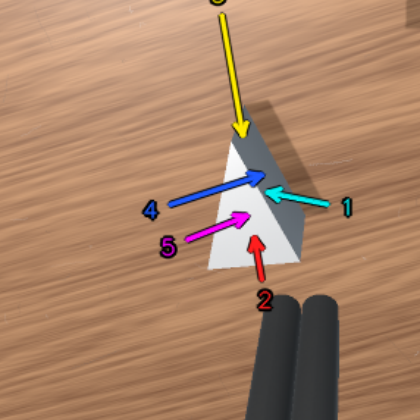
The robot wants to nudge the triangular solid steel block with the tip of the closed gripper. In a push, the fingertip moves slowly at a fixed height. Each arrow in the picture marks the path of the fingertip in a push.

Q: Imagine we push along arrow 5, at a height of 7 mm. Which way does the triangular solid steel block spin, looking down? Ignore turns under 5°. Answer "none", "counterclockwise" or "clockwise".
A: counterclockwise

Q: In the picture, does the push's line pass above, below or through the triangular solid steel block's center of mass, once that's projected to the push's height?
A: Below it

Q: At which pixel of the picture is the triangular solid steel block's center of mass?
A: [252, 203]

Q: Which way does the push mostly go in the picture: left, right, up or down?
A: right

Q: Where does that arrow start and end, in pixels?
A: From [187, 239] to [246, 216]
